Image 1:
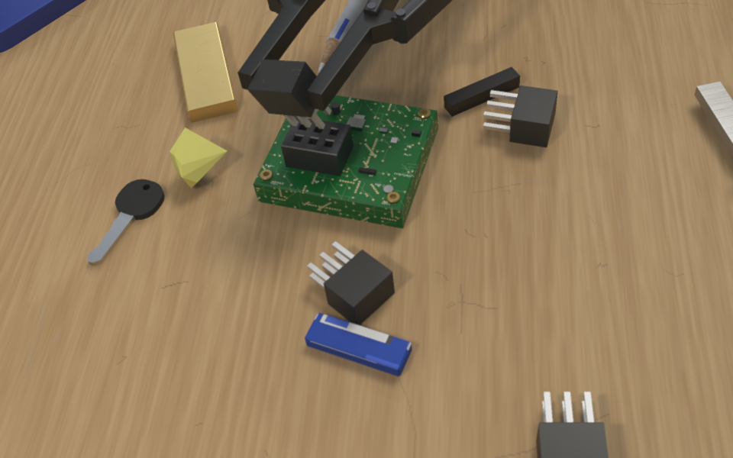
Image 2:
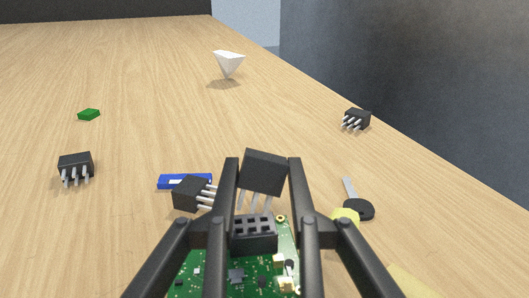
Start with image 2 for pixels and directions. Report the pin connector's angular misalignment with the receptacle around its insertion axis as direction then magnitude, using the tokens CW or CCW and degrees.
CW 8.3
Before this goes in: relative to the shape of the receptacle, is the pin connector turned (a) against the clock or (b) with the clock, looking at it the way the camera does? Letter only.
b
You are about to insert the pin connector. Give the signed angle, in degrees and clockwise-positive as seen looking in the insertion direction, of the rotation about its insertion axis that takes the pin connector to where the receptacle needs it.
-8.3°
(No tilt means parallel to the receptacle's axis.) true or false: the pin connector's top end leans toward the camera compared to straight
false
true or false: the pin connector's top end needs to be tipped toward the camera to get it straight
true
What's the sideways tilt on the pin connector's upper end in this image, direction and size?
Right, 15.7°
